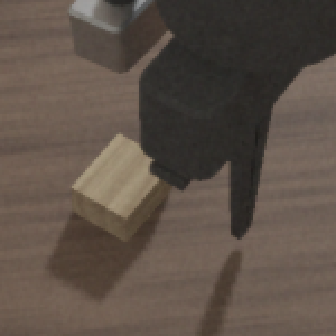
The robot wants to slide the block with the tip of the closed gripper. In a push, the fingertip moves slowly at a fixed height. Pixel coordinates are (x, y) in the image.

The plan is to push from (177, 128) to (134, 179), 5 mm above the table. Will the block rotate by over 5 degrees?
No.
